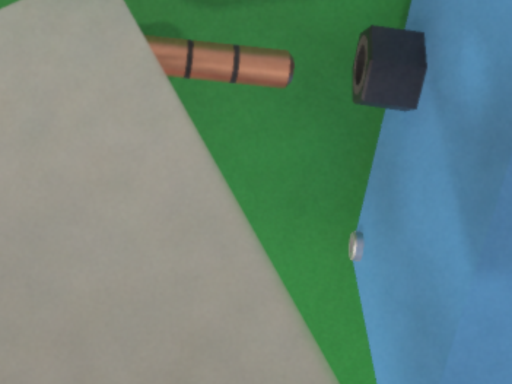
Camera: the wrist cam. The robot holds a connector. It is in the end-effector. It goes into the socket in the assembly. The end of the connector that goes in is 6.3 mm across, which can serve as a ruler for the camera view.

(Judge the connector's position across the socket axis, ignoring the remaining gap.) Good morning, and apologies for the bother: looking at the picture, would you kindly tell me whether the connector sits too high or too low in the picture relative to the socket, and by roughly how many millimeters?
Too low, by 3 mm
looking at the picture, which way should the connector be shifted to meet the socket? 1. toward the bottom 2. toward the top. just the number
2
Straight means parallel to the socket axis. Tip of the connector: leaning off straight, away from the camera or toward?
Away
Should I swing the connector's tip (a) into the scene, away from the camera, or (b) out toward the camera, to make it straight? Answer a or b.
b
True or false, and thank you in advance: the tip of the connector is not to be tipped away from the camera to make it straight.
True
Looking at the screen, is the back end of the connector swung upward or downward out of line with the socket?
downward
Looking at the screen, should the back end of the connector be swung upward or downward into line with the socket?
upward
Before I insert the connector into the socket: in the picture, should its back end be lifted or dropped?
Lifted
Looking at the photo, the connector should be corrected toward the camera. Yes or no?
No
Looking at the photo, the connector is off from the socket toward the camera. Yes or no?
Yes
